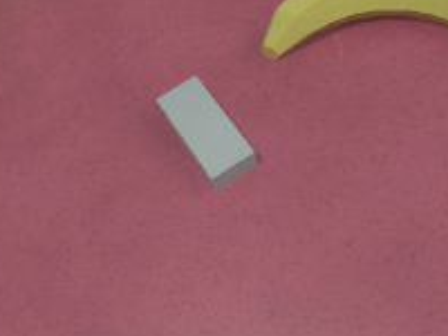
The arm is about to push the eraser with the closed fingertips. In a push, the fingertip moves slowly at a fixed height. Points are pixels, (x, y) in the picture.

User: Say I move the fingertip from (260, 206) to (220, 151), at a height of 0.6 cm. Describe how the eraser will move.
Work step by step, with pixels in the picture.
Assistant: In the picture, it goes mostly up.
The center of mass is at (205, 131).
The push's line passes through the center of mass.
Pushing up, through the center of mass, slides it with almost no turn.
Answer: It slides along with almost no turn.
